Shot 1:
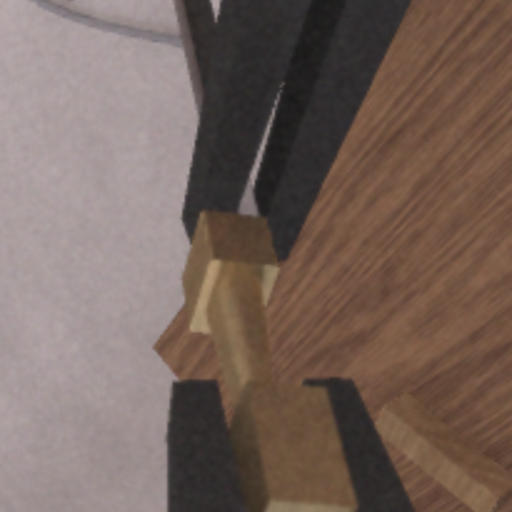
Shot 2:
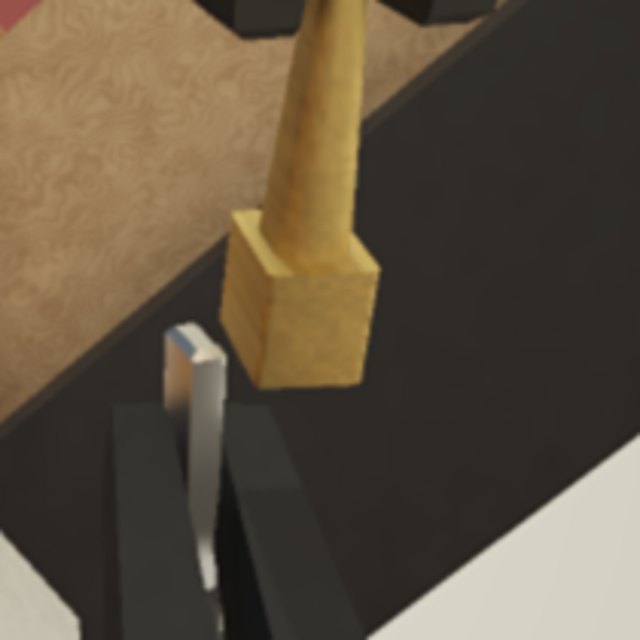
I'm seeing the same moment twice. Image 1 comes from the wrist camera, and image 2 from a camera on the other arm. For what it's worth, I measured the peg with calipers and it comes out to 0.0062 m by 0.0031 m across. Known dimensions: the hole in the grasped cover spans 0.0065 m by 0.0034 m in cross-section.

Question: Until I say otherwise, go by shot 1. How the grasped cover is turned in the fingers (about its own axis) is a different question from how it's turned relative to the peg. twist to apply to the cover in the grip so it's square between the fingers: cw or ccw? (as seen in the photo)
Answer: ccw
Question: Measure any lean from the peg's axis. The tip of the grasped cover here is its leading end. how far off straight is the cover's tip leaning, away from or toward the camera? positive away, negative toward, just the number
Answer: +5°
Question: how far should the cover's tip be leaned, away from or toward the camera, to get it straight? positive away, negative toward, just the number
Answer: -5°
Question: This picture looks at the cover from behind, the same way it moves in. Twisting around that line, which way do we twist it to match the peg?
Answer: Counterclockwise.
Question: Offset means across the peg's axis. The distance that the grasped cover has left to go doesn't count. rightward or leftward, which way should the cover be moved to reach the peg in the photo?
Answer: rightward
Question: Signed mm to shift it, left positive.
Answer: -3.4 mm
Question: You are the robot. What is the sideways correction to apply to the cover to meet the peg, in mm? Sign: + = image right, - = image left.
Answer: +3.4 mm
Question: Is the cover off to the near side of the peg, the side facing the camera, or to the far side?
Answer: near
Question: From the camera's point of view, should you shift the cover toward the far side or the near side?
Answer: The far side
